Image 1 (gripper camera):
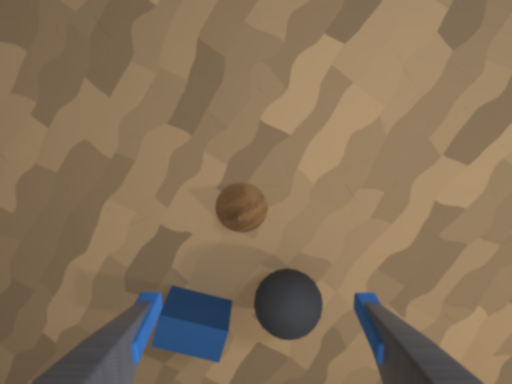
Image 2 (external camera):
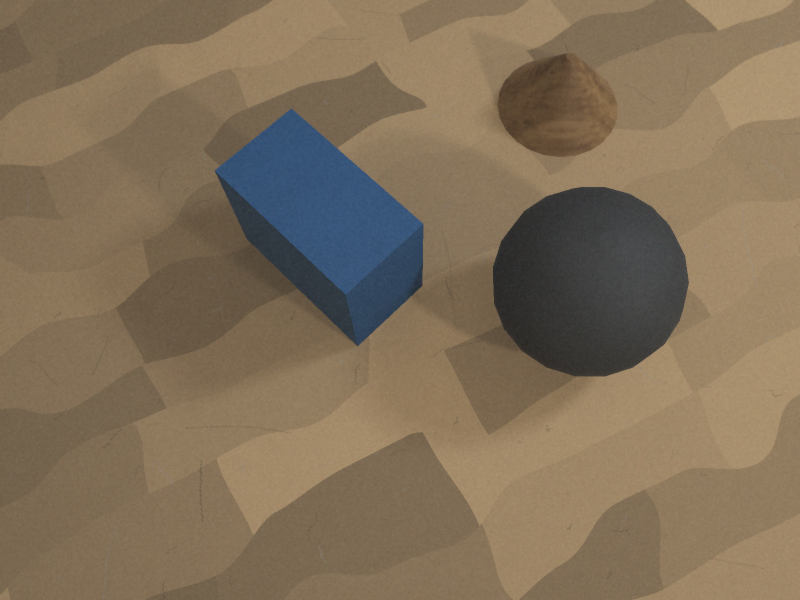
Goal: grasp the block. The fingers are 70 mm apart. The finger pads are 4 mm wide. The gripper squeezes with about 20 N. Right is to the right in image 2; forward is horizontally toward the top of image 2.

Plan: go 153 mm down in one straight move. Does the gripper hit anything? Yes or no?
No
